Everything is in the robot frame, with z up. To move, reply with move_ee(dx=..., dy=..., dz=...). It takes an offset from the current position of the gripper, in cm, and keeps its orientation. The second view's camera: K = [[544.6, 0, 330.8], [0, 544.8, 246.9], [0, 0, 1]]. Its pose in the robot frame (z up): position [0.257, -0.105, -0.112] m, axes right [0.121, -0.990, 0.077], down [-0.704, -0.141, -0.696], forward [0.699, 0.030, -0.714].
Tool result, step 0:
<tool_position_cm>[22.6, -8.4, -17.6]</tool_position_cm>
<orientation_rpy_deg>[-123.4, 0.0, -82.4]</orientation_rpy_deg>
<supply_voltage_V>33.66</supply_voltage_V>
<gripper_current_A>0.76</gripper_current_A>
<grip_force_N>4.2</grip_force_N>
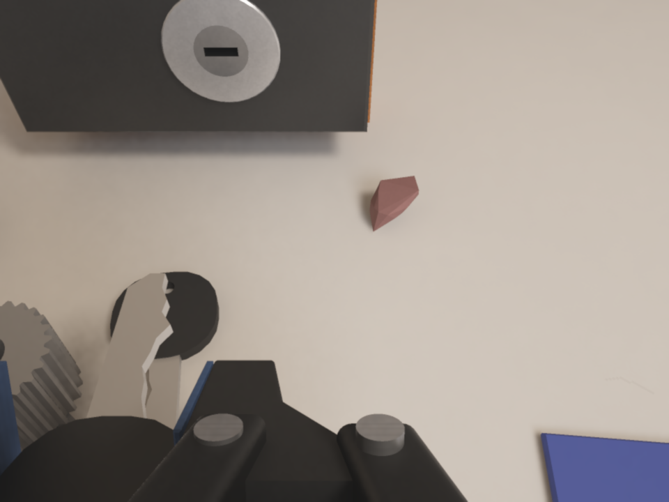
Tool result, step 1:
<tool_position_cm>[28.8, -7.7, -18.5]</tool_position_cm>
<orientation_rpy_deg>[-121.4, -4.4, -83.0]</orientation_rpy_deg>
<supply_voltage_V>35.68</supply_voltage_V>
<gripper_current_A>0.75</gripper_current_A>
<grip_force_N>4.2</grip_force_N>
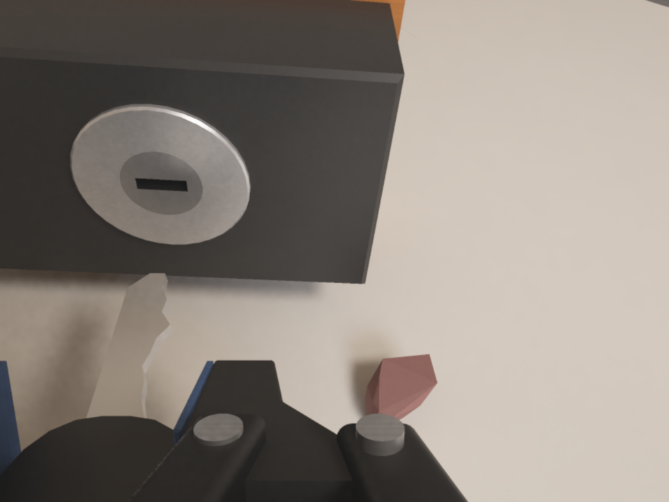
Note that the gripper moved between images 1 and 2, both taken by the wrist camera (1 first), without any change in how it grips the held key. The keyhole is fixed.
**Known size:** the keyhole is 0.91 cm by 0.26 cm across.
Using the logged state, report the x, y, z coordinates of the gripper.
[28.8, -7.7, -18.5]
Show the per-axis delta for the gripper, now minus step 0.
[6.2, 0.7, -0.9]
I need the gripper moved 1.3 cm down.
move_ee(dx=0.0, dy=0.0, dz=-1.3)
